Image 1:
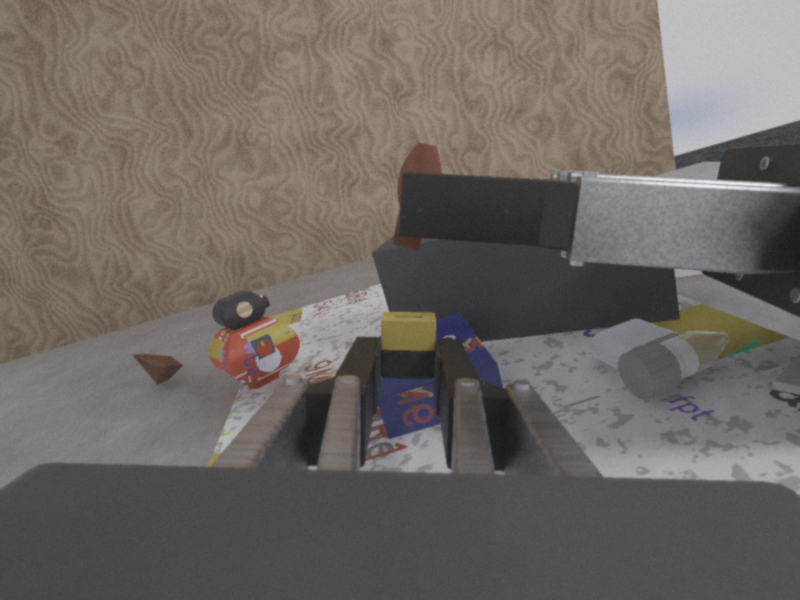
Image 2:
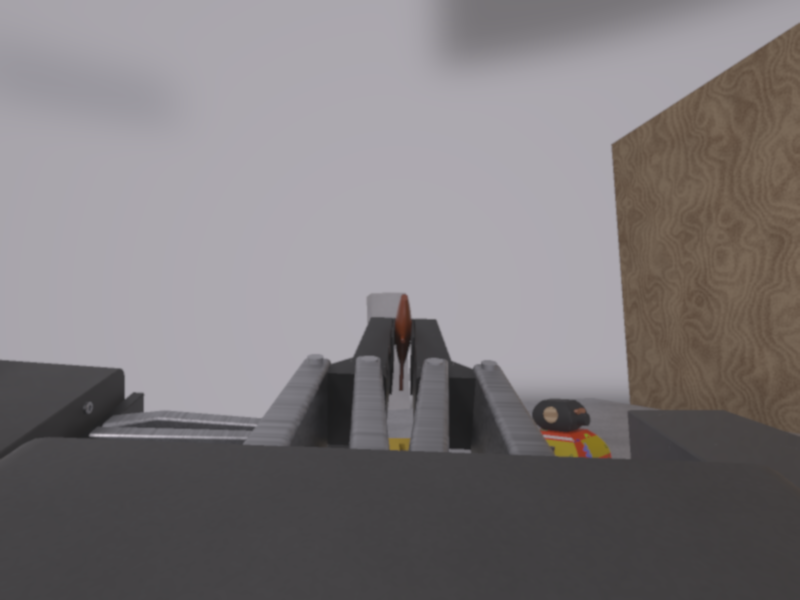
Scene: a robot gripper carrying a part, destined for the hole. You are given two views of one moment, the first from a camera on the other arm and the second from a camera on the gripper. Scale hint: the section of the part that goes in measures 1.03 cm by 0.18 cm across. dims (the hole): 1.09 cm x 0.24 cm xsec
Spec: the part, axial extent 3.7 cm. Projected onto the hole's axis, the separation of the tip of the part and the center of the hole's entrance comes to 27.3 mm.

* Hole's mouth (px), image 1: [408, 316]
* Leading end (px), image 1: [405, 247]
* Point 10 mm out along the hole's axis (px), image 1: [409, 291]
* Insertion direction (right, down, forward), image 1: [-0.02, 0.97, 0.26]
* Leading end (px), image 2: [401, 384]
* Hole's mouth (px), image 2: [402, 449]
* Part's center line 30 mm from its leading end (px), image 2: [403, 315]
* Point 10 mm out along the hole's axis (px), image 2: [403, 426]
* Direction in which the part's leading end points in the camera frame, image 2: [-0.03, 0.93, 0.37]
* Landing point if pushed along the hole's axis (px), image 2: [399, 447]
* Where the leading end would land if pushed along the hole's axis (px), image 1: [404, 317]

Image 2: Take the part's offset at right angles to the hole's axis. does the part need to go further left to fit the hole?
no

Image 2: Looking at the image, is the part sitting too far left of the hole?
Yes

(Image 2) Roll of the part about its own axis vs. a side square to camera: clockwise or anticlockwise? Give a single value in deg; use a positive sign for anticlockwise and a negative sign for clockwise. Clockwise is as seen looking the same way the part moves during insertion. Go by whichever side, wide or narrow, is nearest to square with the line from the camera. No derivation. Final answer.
0

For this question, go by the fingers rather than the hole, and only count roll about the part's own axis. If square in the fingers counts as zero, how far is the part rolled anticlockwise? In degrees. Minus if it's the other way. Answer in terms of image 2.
0

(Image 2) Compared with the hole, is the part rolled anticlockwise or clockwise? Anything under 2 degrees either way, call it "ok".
Clockwise

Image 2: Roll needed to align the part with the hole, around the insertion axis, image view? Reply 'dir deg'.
ccw 5

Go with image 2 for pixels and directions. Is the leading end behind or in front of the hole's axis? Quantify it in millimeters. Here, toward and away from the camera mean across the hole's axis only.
Behind, 1.5 mm

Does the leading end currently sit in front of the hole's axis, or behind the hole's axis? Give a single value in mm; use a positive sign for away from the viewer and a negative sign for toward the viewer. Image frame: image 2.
1.5

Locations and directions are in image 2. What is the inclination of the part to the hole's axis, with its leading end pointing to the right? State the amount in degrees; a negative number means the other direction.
0

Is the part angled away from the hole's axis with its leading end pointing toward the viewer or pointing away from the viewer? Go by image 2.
Away

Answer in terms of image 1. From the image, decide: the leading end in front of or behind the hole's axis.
In front
